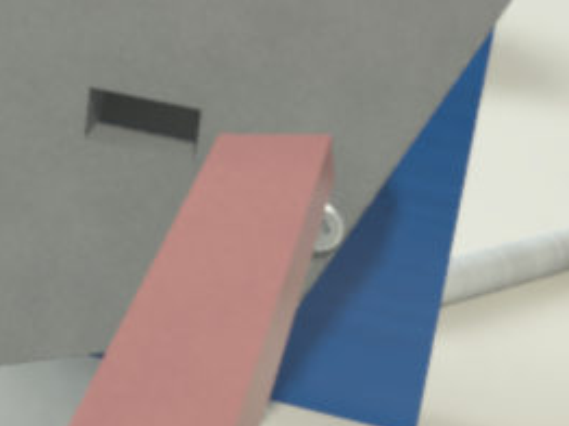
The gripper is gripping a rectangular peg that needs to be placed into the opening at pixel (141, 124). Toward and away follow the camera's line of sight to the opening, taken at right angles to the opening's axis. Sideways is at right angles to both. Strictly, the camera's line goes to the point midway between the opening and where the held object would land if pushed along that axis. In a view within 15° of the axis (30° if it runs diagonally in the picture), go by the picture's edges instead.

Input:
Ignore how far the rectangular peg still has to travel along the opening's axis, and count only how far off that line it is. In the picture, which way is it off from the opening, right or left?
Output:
right

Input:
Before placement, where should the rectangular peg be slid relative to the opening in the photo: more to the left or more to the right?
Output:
It should be slid more to the left.

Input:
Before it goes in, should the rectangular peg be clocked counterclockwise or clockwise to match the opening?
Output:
clockwise

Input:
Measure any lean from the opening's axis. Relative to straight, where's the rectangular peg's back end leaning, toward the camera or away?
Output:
It's leaning away from the camera.

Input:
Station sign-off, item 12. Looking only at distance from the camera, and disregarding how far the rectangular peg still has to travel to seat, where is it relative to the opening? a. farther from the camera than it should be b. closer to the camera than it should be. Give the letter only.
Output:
b
